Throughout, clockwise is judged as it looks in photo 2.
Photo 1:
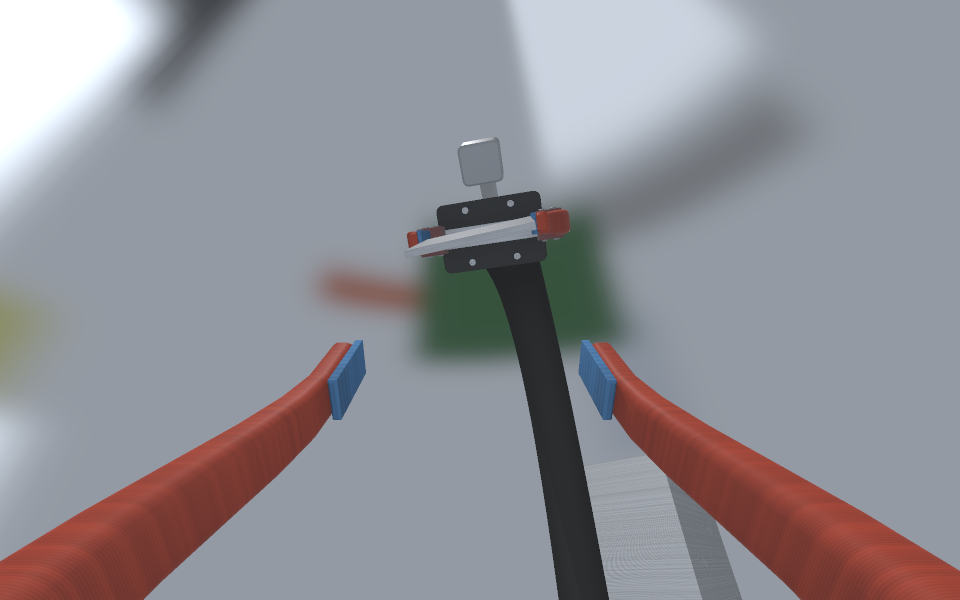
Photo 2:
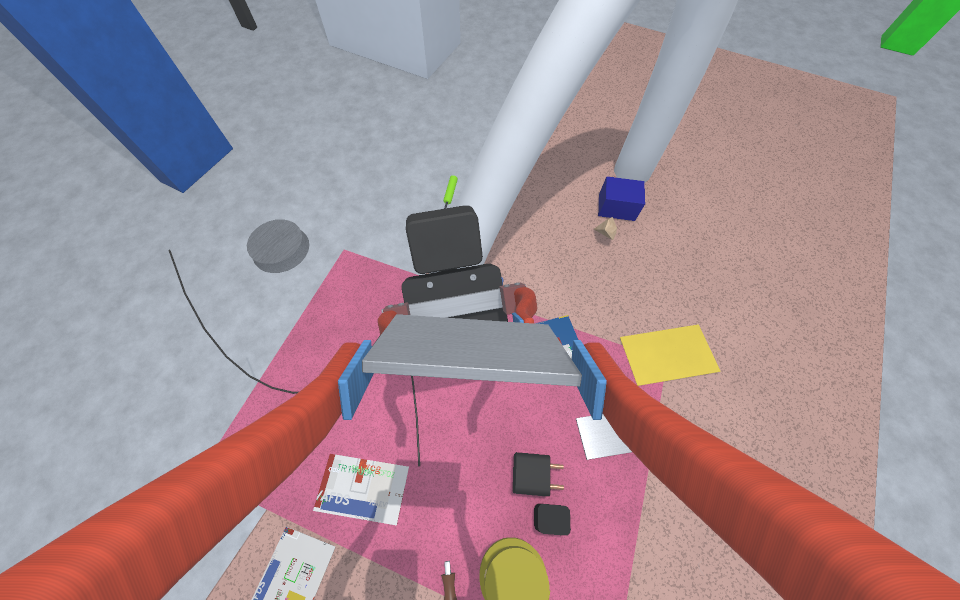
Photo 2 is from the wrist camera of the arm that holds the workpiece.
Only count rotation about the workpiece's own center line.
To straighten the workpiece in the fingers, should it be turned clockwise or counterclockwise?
Counterclockwise

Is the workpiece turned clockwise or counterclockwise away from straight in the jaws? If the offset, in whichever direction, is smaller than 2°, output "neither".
Clockwise
